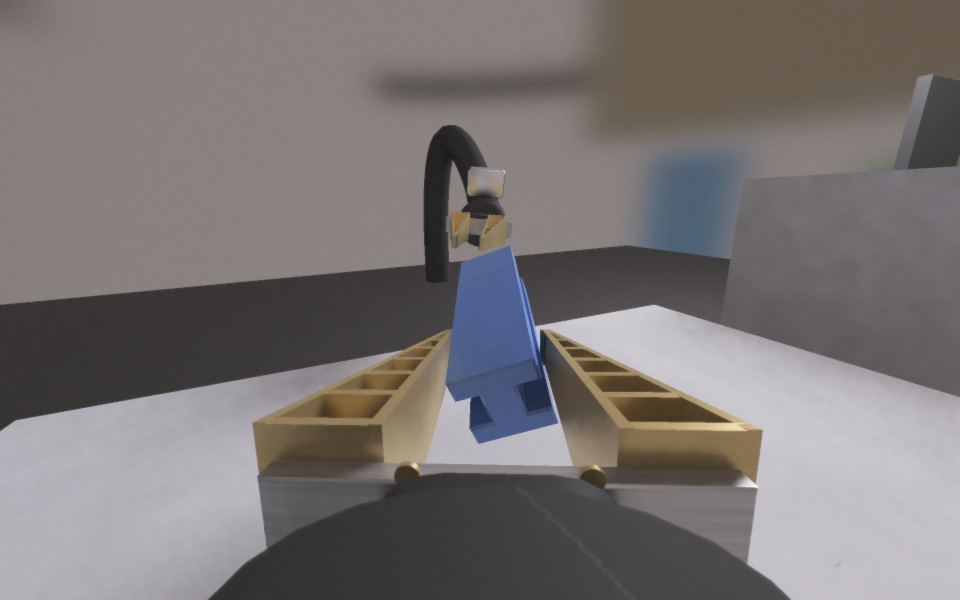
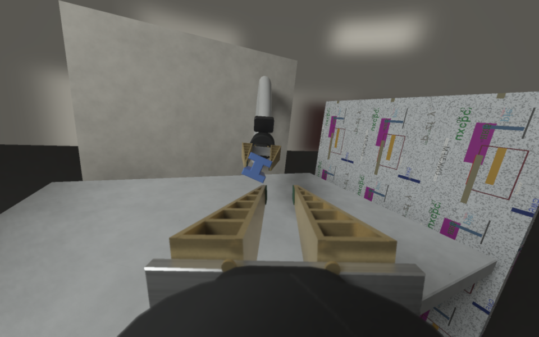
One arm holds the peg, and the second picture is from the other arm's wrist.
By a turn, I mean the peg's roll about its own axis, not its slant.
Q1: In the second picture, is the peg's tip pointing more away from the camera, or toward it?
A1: Toward

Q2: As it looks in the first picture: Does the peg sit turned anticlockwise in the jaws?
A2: Yes

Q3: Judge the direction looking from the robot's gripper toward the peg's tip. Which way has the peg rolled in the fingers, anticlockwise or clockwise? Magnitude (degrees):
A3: Anticlockwise, 19°

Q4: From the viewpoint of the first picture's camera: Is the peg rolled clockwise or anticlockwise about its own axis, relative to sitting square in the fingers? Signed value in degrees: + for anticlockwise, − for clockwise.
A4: 19

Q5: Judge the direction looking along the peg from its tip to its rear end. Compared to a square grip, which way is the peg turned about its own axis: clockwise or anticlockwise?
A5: Clockwise
